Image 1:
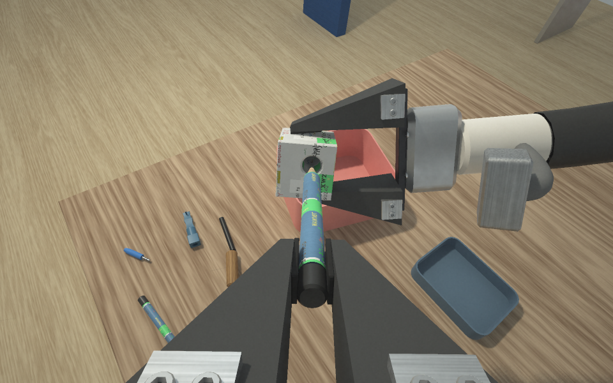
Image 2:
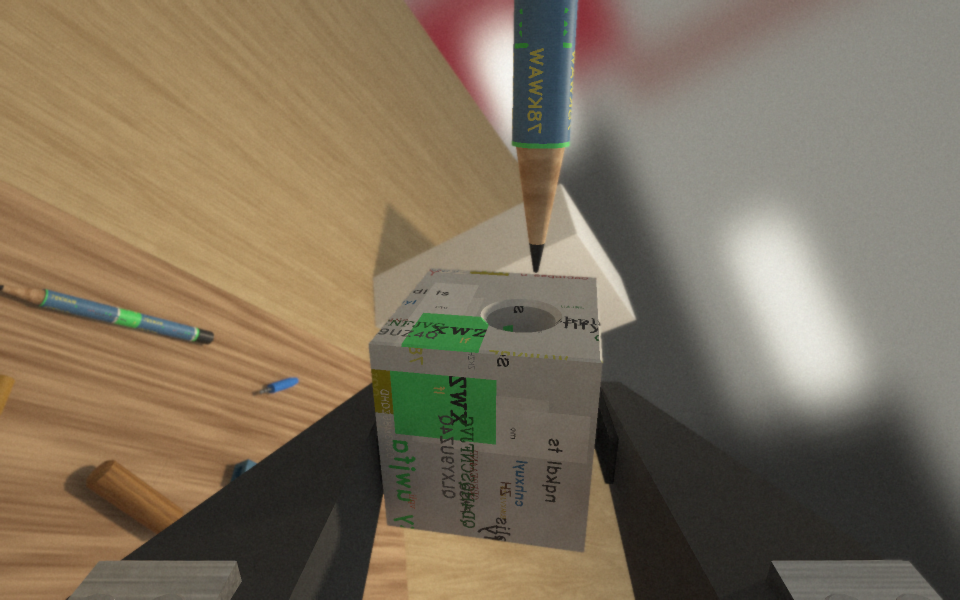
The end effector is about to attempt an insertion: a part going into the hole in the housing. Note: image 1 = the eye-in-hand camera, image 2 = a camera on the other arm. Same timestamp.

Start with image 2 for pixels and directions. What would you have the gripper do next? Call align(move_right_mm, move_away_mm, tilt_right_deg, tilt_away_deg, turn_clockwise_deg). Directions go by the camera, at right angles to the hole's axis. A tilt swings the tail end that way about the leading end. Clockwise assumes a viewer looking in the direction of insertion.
align(-2.7, 0.0, 0, 0, 0)
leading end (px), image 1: (311, 166)
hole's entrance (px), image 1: (311, 166)
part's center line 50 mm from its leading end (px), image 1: (311, 195)
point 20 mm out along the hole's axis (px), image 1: (311, 175)
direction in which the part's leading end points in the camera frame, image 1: [0.00, -0.40, 0.92]
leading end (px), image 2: (535, 271)
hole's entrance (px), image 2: (521, 314)
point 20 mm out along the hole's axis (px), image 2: (523, 221)
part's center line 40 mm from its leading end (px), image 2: (543, 54)
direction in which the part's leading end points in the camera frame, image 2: [0.00, 0.92, 0.39]
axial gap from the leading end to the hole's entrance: 9.6 mm
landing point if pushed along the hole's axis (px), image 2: (534, 315)
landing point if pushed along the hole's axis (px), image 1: (311, 162)
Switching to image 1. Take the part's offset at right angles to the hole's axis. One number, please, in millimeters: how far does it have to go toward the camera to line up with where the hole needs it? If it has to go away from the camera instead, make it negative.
-2.7 mm
